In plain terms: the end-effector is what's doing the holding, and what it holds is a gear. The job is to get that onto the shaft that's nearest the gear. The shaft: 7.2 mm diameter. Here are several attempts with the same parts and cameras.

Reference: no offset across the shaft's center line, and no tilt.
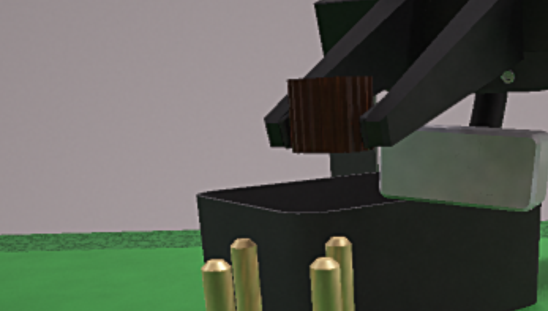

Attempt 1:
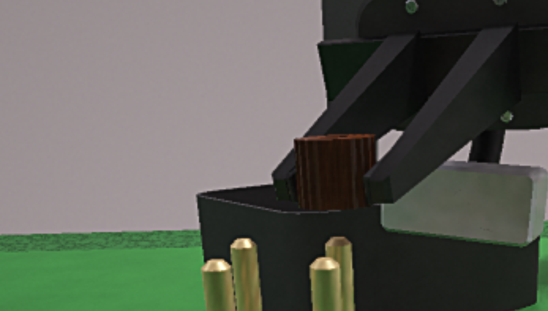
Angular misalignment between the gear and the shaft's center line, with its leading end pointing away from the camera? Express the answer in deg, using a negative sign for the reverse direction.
0
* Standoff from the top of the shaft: 8.6 mm

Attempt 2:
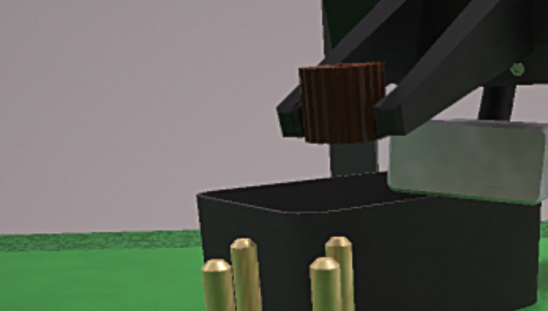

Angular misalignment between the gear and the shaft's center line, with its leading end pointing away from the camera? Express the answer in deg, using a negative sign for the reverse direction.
4
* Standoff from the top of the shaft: 26.2 mm

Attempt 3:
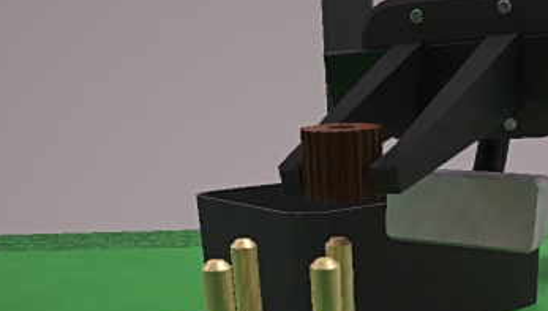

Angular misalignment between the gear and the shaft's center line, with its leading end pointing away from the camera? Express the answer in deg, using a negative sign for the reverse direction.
3
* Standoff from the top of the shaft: 11.2 mm

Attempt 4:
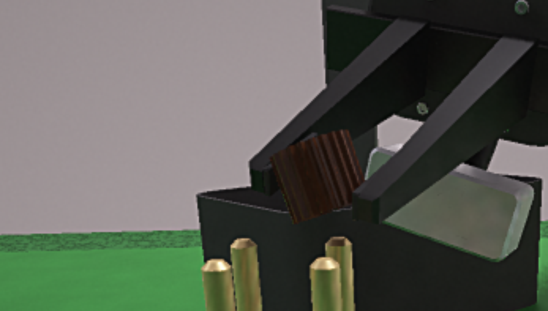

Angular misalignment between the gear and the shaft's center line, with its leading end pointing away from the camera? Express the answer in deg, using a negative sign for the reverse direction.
-10
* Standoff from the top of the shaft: 8.3 mm

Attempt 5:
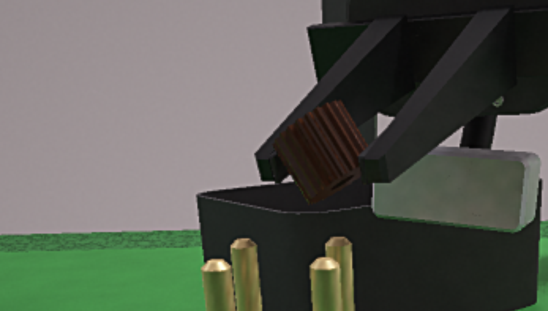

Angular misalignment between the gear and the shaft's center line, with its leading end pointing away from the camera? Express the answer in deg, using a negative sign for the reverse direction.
-16
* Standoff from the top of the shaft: 14.8 mm

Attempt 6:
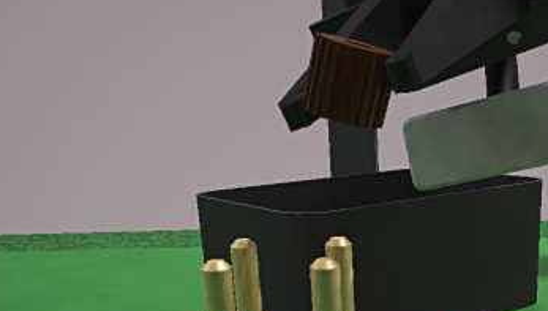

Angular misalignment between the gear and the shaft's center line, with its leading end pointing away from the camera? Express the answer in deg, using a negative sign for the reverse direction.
8
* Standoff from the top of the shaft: 31.8 mm

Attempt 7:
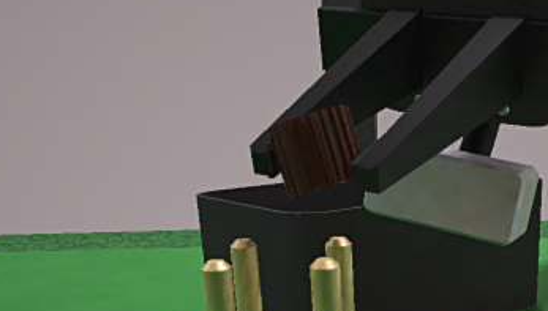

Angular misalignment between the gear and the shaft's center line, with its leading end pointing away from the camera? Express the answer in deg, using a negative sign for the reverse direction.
-7
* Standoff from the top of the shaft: 14.4 mm
